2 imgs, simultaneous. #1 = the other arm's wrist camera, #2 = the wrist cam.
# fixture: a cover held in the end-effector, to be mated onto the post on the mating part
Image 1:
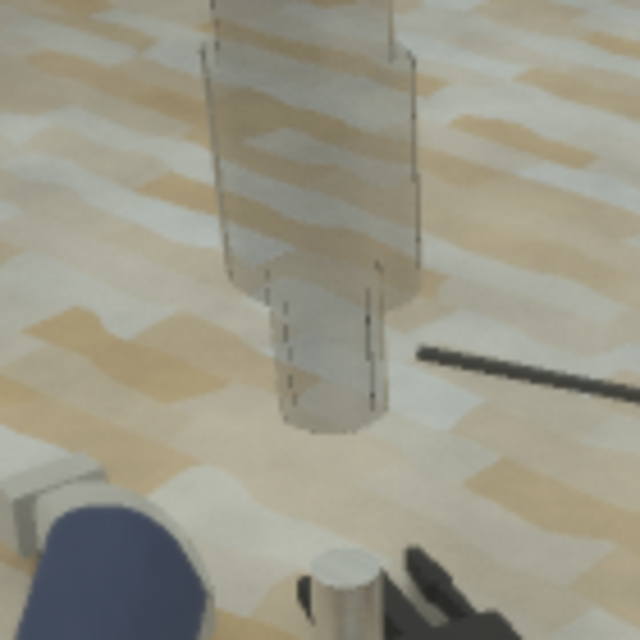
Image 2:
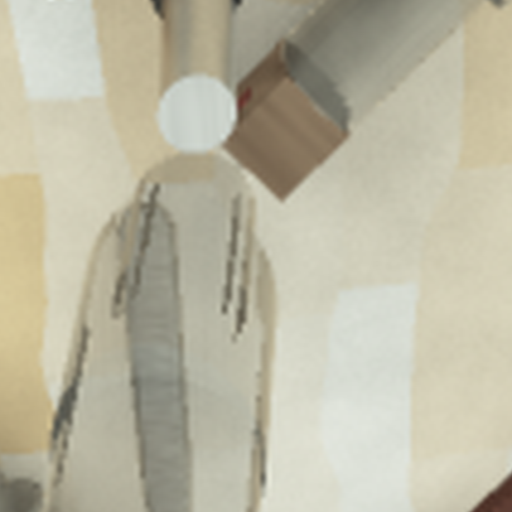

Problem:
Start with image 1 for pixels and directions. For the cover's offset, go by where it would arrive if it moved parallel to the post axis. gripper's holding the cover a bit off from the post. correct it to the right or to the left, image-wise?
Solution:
to the right
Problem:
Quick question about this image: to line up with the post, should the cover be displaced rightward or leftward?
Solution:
It should be displaced rightward.
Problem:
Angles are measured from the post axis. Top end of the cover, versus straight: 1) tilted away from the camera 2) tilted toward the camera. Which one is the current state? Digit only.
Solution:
2
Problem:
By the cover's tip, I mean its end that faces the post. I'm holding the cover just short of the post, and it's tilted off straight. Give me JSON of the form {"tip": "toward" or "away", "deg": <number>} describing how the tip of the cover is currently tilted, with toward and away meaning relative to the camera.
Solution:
{"tip": "away", "deg": 3}
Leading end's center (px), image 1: (334, 406)
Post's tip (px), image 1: (345, 567)
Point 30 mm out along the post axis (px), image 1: (340, 353)
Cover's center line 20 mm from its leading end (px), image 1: (321, 252)
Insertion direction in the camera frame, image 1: [-0.03, 0.79, 0.61]
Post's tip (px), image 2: (196, 114)
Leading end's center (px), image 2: (193, 210)
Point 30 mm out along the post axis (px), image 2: (196, 256)
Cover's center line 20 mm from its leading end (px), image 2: (177, 321)
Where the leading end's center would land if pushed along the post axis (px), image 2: (193, 106)
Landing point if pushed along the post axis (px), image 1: (337, 564)
